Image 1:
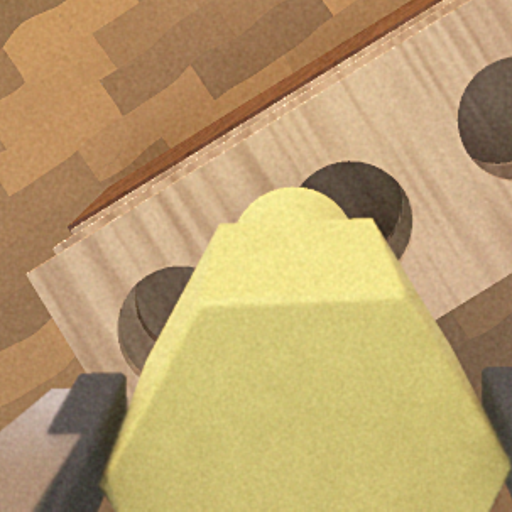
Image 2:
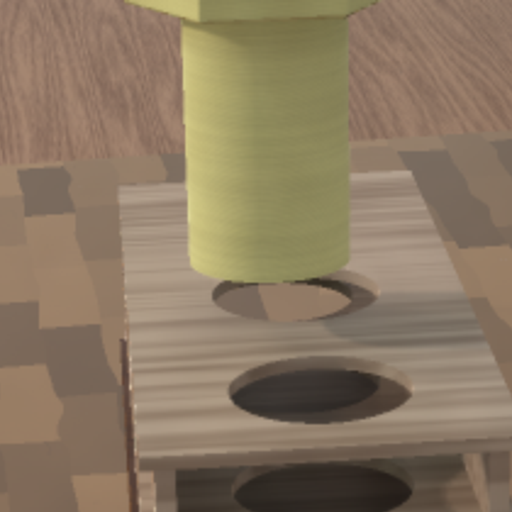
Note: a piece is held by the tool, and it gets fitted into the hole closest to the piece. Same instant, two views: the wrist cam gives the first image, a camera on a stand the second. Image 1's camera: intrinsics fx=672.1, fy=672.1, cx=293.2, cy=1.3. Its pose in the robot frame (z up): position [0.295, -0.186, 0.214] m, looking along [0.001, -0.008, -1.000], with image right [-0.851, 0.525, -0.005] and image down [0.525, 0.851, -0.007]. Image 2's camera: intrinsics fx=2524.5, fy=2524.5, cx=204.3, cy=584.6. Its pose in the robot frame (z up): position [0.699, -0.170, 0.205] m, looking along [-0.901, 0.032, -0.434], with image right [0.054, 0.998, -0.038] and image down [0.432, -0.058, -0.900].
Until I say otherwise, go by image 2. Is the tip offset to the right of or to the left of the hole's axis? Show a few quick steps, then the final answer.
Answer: Tip at (270, 258), hole at (295, 292)
Gap along the axis ≈ 9.8 mm
Pushed straight in, it lands at (271, 318)
Its miss has a component of 24.6 px to the left
Scale that way ≈ 6.24 px/mm
Offset = 24.6 / 6.24 = 3.9 mm
Answer: Left

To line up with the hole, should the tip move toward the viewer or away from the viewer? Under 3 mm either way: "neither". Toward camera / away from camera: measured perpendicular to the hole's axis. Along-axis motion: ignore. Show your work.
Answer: Image 2: tip at (270, 258), hole at (295, 292)
Image 1: tip at (293, 249), hole at (350, 224)
Let g be the gap along the axis, d the offset away from image 2's camera, and s the offset to the right in image 2
s ≈ -3.9 mm
In image 2 it looks 5.4 mm out along the axis: 0.94 g + 0.33 d = 5.4
In image 1 it looks -12.4 mm across the axis (right is positive): 0.97 d + 0.24 s = -12.4
Solving: g = 9.9 mm, d = -11.8 mm
Answer: Away

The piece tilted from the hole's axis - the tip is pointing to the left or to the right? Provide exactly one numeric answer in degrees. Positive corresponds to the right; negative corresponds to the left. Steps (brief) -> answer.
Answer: Tip at (270, 258)
30 mm back along its center line: (265, 67)
If it were straight, that would be at (264, 69)
The difference has a component of 0.9 px to the right
At about 6.6 px/mm, that's 0.9 / 6.6 = 0.1 mm
Its tail end leans asin(0.1 / 30) = 0° that way
Answer: 0

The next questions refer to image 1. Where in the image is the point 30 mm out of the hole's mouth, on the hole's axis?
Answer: (364, 281)

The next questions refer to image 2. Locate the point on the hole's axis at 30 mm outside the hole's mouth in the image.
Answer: (291, 111)

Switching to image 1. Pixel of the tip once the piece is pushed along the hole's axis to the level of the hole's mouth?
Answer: (293, 233)

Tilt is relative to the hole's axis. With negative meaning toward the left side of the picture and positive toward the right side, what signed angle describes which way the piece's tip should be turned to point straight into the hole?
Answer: +2°

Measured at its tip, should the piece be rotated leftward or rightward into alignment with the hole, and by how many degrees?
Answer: Rightward, 2°
